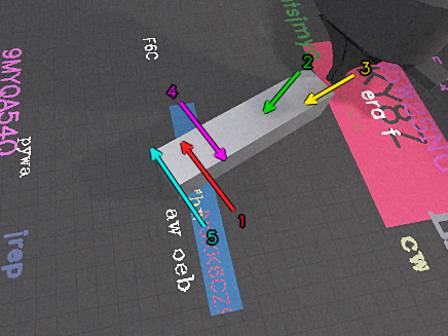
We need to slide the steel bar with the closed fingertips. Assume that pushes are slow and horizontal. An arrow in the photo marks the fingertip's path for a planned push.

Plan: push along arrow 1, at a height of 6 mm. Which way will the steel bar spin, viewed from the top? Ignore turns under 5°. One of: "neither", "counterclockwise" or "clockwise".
clockwise
